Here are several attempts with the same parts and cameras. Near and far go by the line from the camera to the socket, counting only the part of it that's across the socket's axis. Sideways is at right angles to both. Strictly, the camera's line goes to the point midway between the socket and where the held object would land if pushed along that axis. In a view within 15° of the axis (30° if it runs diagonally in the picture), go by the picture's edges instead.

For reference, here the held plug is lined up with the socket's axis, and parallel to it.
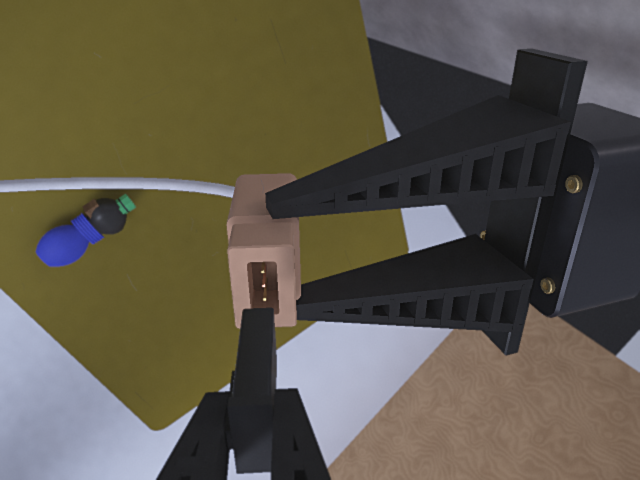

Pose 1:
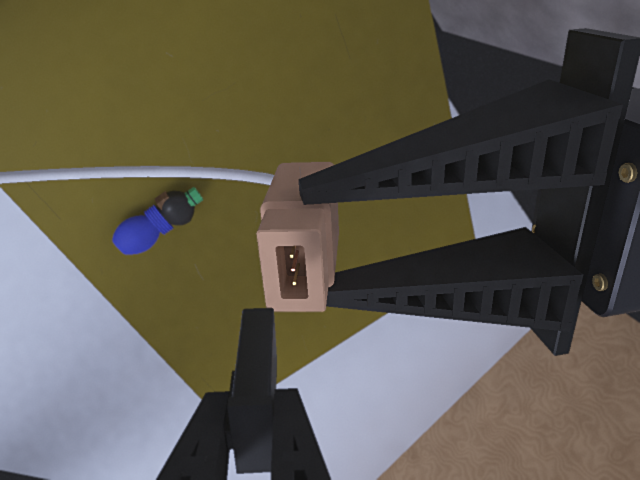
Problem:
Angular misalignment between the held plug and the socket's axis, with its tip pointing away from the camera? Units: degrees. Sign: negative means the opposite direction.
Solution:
2
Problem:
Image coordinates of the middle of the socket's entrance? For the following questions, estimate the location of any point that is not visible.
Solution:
(292, 273)
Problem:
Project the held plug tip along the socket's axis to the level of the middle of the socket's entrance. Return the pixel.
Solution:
(276, 279)
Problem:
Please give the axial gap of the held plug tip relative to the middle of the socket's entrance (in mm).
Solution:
22.2

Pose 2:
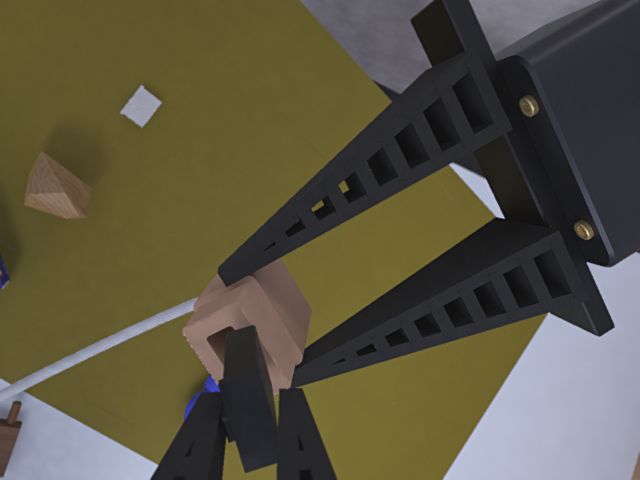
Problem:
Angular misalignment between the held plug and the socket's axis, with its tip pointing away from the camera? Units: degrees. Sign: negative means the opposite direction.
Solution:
11
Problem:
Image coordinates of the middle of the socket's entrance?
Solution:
(236, 359)
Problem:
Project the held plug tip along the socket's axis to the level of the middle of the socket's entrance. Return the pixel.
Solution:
(253, 350)
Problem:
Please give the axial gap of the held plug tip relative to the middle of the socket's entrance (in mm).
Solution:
4.1

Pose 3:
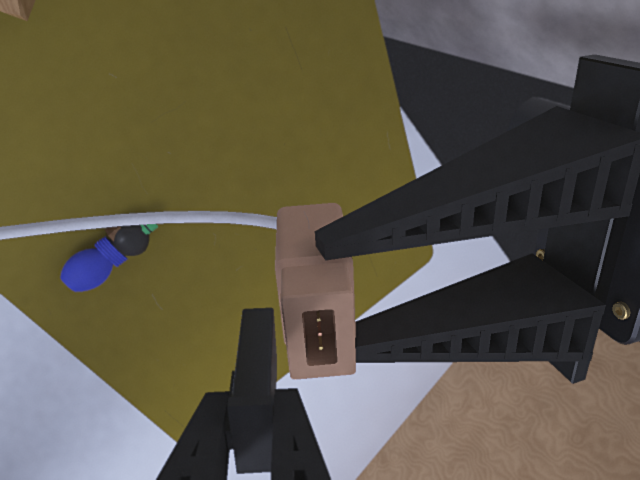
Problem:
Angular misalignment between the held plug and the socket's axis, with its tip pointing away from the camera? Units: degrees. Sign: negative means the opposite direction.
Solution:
0
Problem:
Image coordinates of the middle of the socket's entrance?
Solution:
(320, 338)
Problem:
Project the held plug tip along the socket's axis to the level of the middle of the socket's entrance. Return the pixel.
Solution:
(260, 328)
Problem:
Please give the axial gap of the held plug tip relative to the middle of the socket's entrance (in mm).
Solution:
2.7

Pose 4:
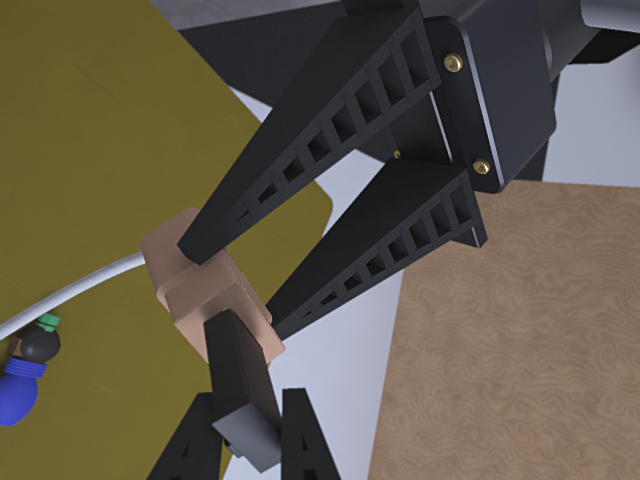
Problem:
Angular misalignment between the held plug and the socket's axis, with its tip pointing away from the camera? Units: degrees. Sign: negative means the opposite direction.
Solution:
-1
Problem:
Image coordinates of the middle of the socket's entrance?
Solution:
(234, 338)
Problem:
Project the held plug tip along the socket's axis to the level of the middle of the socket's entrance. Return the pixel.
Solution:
(231, 332)
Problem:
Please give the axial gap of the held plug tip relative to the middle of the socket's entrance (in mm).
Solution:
2.1

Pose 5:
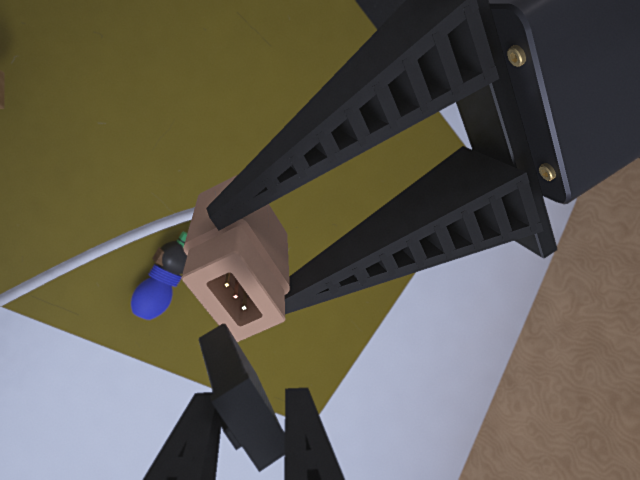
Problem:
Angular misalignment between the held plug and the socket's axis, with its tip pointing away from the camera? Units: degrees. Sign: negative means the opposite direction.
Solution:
20
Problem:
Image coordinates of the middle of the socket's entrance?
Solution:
(235, 300)
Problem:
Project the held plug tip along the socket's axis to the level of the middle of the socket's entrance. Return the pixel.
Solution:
(233, 306)
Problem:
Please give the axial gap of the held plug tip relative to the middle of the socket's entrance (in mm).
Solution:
17.6

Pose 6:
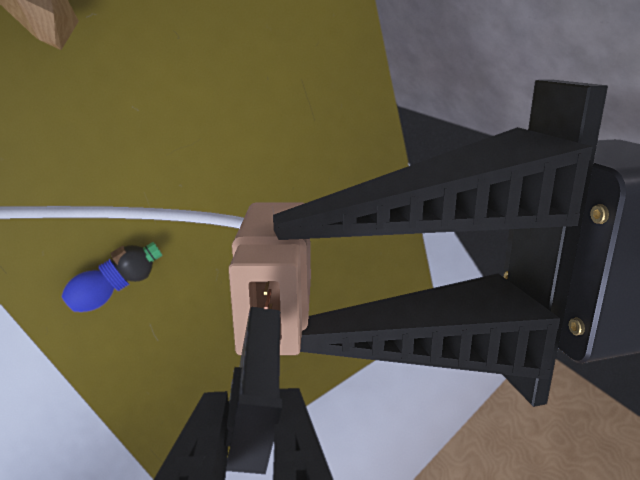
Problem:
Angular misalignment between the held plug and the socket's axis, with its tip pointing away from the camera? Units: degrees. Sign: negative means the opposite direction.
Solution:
-6
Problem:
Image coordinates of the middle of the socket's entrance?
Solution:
(265, 311)
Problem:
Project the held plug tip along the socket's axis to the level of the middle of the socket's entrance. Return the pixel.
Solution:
(265, 312)
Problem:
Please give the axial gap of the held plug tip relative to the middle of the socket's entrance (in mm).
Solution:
10.3

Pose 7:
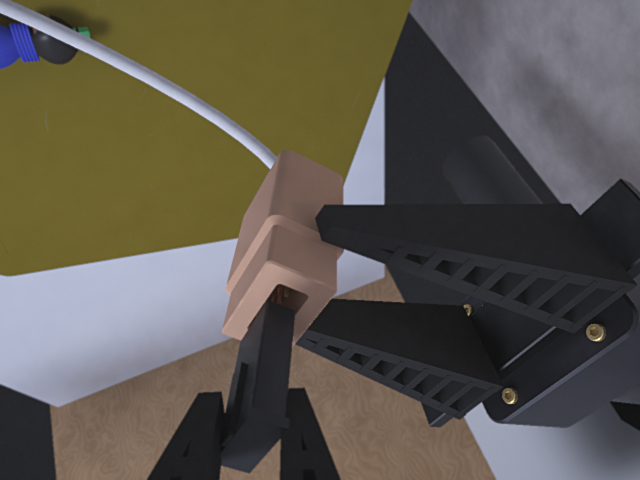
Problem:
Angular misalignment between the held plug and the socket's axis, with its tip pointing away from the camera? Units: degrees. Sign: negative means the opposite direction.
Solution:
0
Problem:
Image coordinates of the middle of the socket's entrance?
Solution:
(276, 313)
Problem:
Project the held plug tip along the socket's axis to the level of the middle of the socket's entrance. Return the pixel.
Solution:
(267, 326)
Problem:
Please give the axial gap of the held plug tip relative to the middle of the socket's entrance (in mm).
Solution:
0.1
